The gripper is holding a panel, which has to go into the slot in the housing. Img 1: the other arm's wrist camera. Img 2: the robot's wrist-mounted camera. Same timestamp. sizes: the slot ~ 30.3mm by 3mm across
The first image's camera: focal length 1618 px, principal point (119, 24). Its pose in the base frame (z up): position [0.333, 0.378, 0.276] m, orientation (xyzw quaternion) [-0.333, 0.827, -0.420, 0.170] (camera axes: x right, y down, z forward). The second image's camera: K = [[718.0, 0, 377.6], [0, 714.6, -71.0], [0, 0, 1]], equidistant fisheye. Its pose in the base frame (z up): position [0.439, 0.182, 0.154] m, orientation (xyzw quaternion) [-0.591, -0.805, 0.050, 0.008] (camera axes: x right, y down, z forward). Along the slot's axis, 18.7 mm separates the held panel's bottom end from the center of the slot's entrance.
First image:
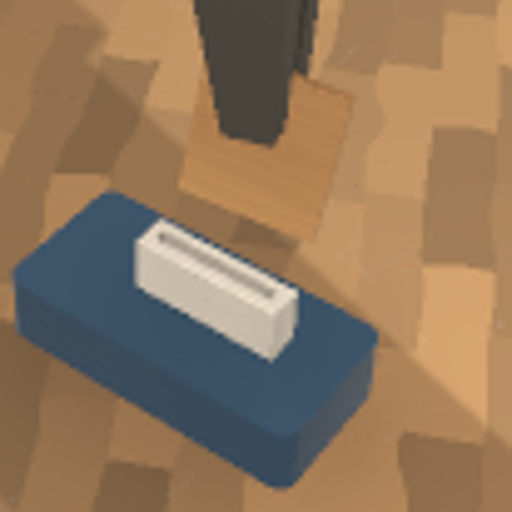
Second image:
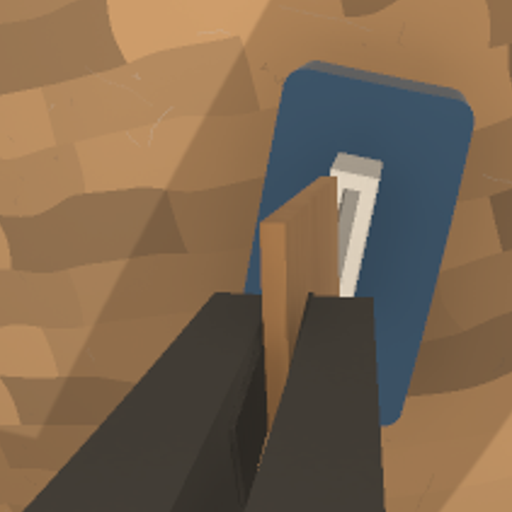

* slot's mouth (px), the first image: (215, 264)
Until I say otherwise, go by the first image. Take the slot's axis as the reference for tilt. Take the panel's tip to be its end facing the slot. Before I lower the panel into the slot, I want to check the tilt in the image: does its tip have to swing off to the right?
Yes
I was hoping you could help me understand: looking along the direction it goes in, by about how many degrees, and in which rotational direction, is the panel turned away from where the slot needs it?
13° counterclockwise
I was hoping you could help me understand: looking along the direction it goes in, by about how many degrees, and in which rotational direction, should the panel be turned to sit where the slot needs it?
13° clockwise
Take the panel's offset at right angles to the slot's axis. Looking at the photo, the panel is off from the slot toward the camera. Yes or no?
Yes
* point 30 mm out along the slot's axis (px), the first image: (220, 157)
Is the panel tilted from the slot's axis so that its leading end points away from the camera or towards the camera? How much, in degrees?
0 degrees
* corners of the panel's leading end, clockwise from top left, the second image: (320, 176), (337, 176), (340, 357), (324, 356)
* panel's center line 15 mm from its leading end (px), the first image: (259, 158)
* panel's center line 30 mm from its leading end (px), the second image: (290, 334)
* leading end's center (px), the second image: (330, 269)
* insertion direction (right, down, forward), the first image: [0.00, 0.81, 0.59]
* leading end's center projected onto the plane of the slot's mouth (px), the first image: (242, 278)
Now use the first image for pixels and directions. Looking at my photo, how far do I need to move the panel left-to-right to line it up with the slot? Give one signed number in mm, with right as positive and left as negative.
-5.9 mm
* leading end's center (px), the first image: (246, 213)
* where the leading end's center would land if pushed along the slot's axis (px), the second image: (342, 231)
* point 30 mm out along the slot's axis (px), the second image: (313, 340)
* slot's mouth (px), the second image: (335, 265)
